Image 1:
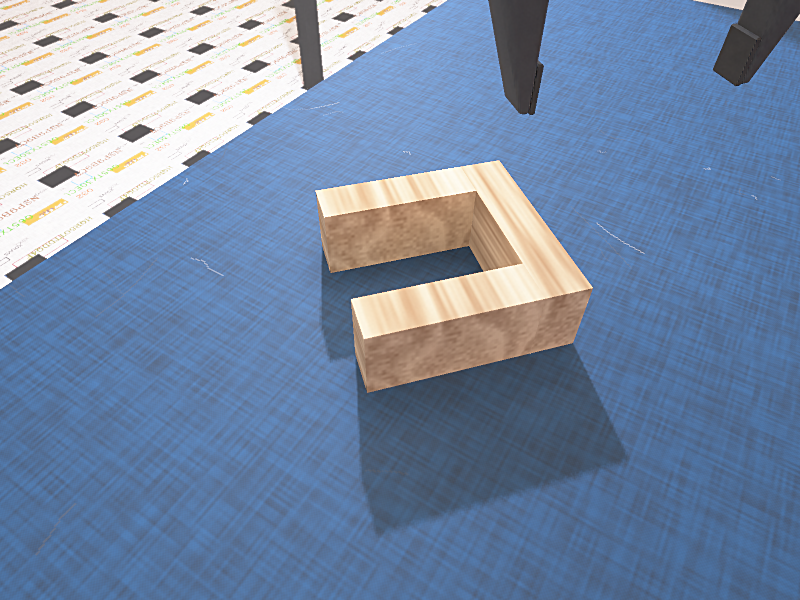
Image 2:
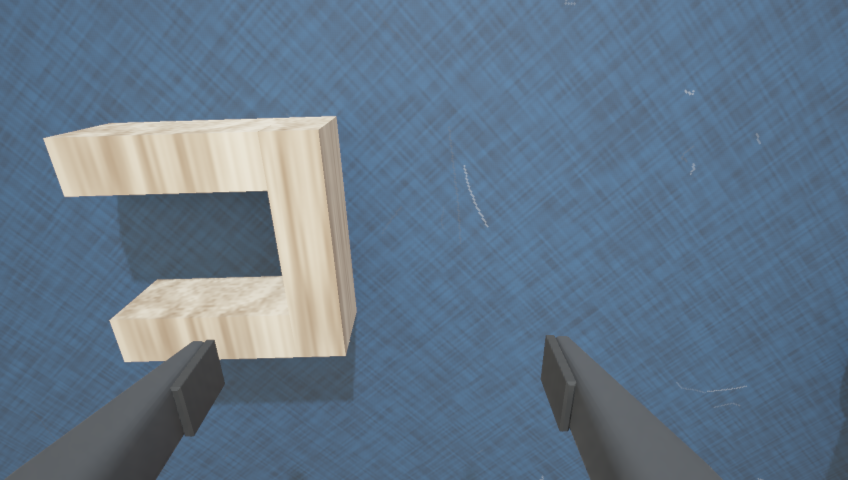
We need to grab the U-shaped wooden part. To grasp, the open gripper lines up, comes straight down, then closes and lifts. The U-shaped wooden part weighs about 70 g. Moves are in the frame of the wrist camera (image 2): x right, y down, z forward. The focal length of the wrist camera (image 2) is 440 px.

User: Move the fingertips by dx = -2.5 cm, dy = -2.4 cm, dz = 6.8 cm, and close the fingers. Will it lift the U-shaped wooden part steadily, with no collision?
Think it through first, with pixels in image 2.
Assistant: Open fingertips: (236, 249) and (429, 246)
Their height above the table: 0.9 cm
Way in: clear.
The fingers overlap it by 2.1 cm from their tips.
Width at the pads: 1.8 cm
Once gripped, the pads press on it head-on.
Weight: about 70 g
Center of mass: (248, 240), 2.6 cm horizontally from the middle of where it's gripped
The pads can hold that.
Answer: Yes
